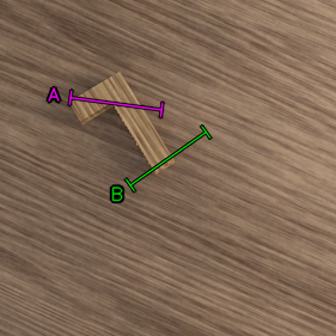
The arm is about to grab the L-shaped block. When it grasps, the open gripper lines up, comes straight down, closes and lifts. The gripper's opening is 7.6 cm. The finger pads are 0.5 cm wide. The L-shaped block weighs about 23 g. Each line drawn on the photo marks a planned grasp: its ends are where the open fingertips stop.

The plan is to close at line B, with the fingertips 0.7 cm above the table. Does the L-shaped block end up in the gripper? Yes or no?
Yes
